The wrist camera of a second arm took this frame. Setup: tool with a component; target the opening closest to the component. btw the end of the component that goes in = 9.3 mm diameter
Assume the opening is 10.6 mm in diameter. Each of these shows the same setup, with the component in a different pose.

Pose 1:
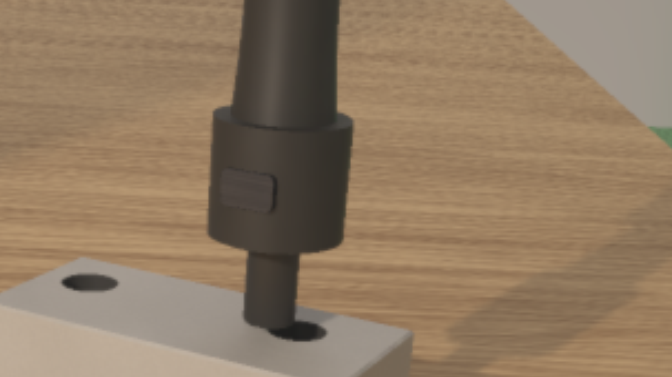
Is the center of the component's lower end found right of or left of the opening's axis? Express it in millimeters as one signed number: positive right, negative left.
-5
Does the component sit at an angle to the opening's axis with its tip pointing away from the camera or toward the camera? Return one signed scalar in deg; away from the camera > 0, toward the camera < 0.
-1
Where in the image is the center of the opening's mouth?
[297, 330]
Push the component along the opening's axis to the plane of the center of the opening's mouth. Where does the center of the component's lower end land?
[267, 333]

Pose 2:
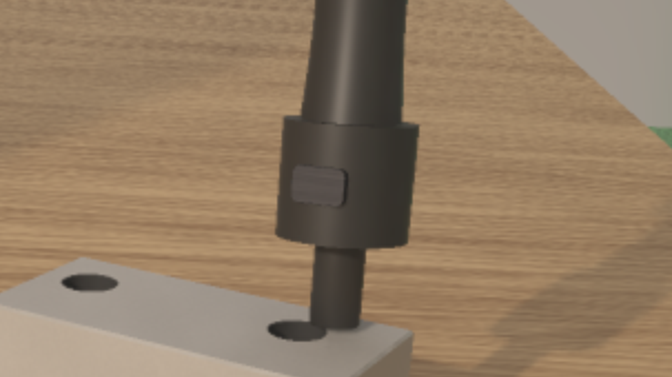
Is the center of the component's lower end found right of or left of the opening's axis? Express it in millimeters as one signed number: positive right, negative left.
7
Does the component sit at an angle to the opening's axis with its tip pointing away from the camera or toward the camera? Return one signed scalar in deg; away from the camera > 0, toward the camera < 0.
-8
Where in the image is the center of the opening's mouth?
[297, 330]
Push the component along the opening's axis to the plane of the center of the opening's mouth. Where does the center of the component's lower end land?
[333, 328]

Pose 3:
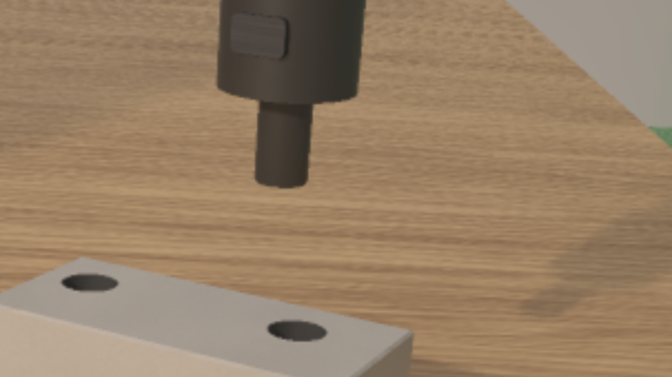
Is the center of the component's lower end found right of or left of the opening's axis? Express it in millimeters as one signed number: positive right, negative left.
-5
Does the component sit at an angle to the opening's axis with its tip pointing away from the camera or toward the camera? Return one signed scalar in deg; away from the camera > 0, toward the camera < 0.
0
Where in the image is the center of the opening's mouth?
[297, 330]
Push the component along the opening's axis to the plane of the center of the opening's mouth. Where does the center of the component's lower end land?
[270, 327]

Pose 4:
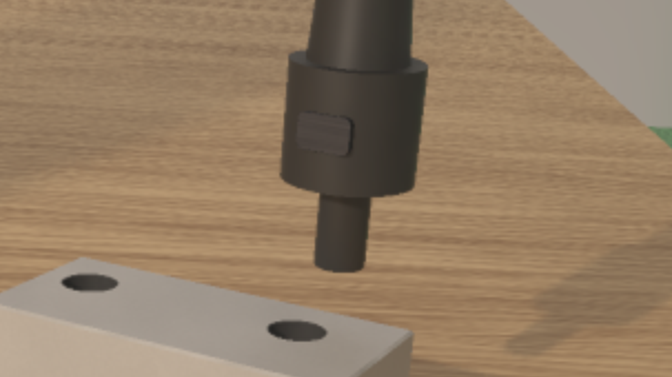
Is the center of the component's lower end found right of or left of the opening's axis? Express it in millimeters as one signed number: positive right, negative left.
6
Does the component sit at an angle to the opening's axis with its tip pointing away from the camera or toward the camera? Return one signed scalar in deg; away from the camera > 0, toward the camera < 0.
0
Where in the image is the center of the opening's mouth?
[297, 330]
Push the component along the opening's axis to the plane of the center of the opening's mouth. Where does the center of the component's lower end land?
[333, 322]

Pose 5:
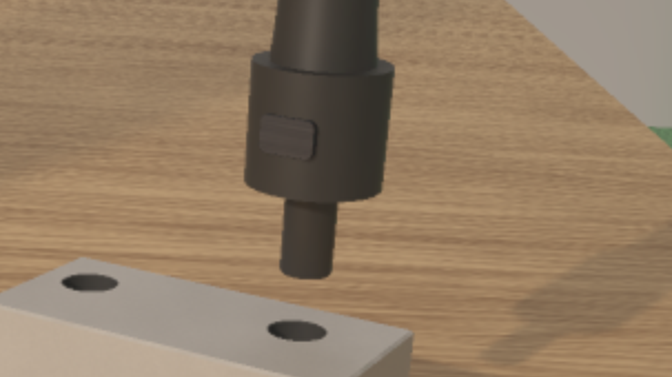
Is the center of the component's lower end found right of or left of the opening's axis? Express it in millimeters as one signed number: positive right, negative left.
1
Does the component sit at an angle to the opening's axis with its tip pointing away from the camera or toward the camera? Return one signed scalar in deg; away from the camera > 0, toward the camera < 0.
0
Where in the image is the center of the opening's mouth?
[297, 330]
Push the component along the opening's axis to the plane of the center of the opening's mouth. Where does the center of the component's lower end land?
[300, 333]

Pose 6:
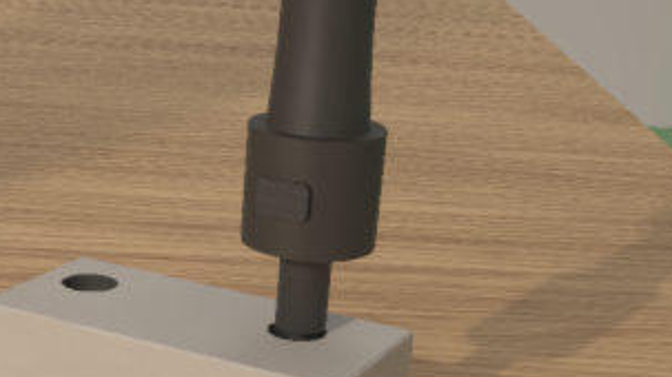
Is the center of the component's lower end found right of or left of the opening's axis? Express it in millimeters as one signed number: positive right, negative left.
0
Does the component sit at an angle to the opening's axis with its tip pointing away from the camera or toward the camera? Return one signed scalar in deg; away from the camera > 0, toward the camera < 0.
0
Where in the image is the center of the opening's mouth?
[297, 330]
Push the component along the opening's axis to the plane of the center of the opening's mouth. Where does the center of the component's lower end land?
[299, 330]

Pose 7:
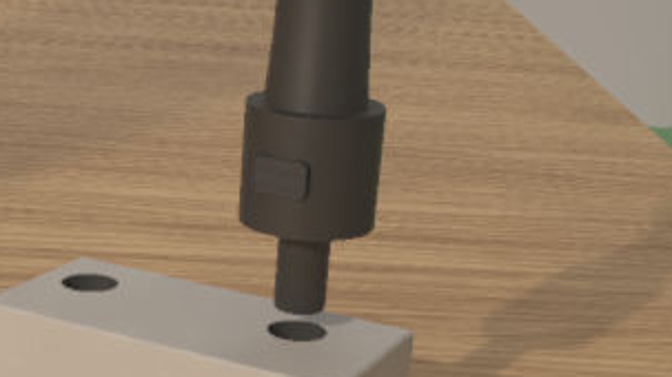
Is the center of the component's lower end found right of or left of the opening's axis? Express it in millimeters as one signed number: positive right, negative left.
0
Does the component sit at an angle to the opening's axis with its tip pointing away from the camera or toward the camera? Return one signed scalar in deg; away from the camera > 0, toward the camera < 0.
0
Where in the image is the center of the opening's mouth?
[297, 330]
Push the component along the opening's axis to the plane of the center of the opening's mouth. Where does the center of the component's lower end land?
[297, 330]
